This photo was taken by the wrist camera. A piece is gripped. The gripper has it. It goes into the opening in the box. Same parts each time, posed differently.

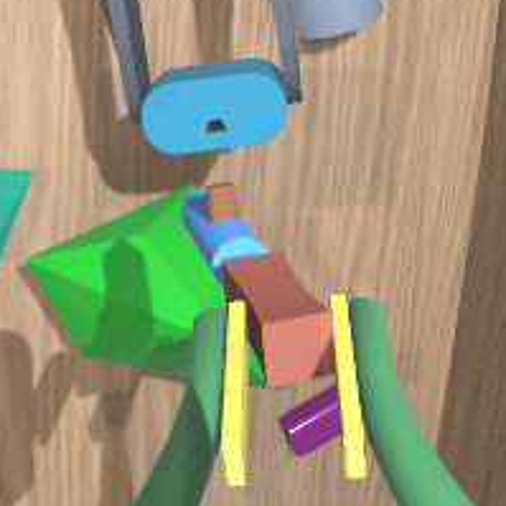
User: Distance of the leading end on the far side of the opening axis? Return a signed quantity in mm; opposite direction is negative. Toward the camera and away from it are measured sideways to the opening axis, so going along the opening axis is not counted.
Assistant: -3.0
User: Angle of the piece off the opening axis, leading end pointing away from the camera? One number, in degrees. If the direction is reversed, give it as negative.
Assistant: 8
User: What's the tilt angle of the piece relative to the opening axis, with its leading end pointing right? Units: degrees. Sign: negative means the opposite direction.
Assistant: -15
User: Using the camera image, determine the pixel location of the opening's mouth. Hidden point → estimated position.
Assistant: [215, 126]

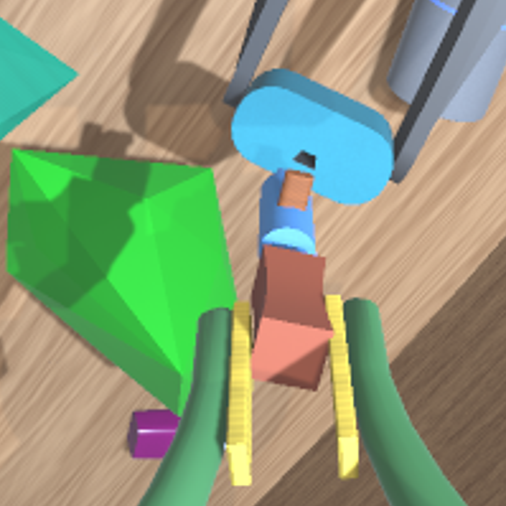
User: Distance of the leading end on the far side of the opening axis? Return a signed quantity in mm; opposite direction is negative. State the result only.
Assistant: -3.3
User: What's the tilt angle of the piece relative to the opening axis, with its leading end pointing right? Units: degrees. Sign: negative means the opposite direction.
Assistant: -6
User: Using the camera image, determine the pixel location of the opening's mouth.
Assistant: [306, 159]

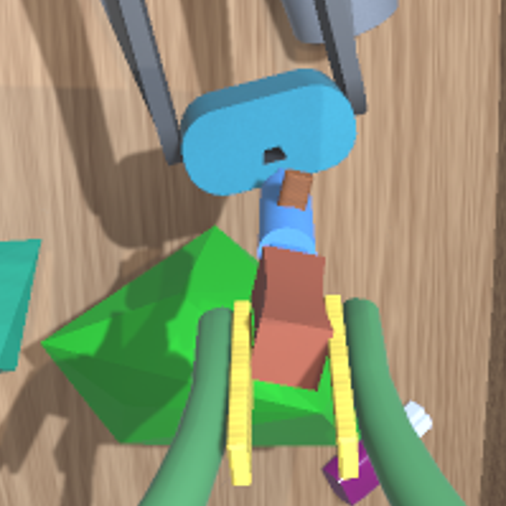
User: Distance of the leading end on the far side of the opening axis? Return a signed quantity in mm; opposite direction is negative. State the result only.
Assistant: 1.0
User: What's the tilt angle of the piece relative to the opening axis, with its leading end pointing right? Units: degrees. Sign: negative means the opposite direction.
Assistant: 7
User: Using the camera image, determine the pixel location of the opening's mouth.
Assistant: [273, 154]
